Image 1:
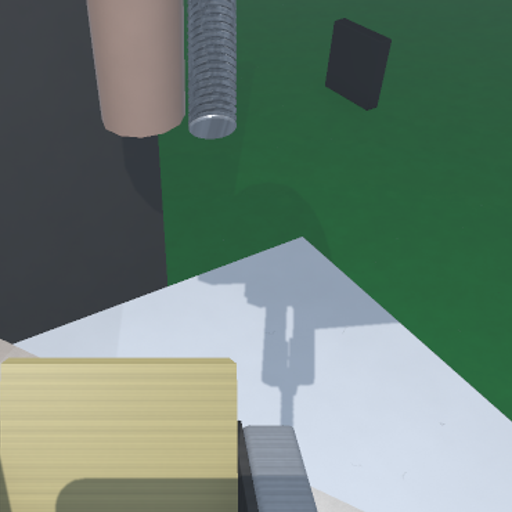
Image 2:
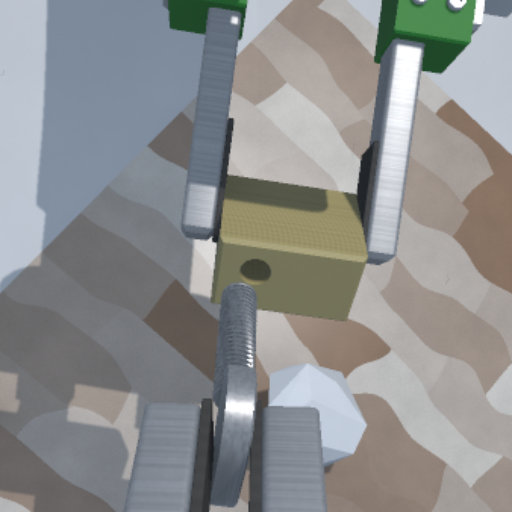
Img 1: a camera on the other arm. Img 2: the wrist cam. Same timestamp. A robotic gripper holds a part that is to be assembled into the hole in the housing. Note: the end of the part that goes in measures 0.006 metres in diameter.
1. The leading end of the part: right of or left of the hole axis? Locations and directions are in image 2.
left
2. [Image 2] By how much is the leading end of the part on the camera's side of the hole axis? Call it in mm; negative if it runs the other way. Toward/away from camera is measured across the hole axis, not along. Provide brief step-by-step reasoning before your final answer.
Image 2: tip at x=239, y=296, hole at x=255, y=272
Image 1: tip at x=212, y=129, hole at x=169, y=360
Let g be the gap along the axis, d the offset away from image 2's camera, and s the offset to the right in image 2
s ≈ -2.8 mm
In image 2 it looks 4.0 mm out along the axis: 0.58 g + 0.81 d + 0.01 s = 4.0
In image 1 it looks 28.1 mm out along the axis: 1.0 g - 0.07 d + 0.01 s = 28.1
Solving: g = 27.1 mm, d = -14.4 mm
Answer: 14.4
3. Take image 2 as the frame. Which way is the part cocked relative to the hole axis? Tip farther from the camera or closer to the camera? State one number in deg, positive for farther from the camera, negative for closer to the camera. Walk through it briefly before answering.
If it were straight, the part would be seen about 38° from end-on
It's seen about 38° from end-on
Its rear end leans 38 - 38 = 0°
Answer: 0
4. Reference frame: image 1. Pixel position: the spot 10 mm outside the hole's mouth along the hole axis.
x=169, y=291
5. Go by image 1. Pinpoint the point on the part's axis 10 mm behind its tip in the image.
x=212, y=49
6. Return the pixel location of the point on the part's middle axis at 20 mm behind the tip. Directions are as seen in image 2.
x=234, y=381
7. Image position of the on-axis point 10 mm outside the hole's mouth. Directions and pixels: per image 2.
x=254, y=301
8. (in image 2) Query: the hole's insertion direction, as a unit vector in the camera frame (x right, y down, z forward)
[0.04, -0.69, 0.72]
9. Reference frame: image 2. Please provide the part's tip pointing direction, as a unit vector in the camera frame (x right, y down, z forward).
[0.04, -0.69, 0.72]
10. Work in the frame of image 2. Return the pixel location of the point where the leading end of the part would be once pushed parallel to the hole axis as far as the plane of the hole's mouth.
x=244, y=210
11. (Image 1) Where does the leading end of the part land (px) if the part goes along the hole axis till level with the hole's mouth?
x=213, y=352
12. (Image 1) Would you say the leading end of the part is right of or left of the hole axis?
right
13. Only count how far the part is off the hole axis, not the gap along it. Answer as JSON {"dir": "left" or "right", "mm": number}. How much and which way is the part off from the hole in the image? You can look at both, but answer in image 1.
{"dir": "right", "mm": 5.8}
